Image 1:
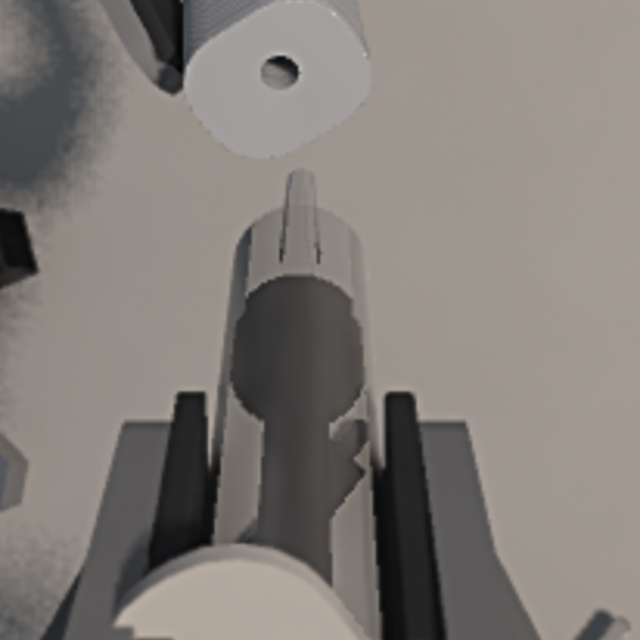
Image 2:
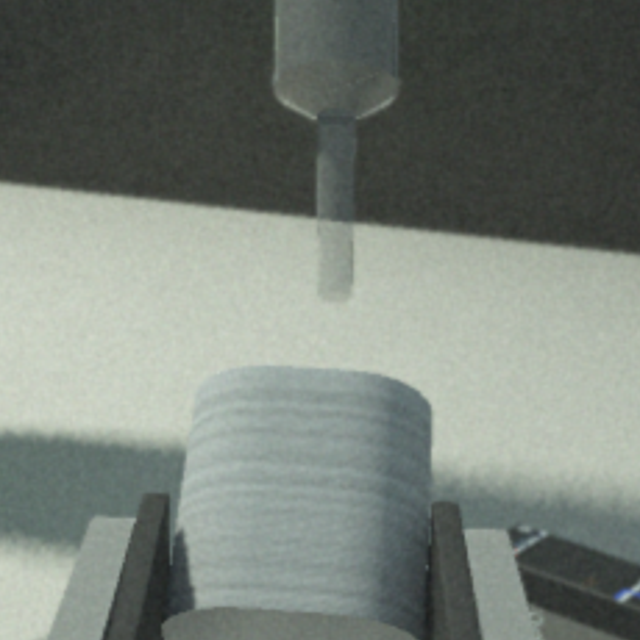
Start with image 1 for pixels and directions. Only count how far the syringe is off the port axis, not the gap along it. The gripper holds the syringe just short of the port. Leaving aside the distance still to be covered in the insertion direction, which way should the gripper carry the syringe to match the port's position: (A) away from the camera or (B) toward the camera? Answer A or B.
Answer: B

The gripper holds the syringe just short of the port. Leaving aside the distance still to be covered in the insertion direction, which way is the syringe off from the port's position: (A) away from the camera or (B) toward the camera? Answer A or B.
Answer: A

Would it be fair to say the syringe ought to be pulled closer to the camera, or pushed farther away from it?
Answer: pulled

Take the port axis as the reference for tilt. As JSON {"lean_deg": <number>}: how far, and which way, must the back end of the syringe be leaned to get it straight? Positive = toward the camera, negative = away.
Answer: {"lean_deg": -13}

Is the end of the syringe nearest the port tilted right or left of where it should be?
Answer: right

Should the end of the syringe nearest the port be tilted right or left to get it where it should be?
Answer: left

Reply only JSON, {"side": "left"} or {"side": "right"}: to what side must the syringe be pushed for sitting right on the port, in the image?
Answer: {"side": "left"}
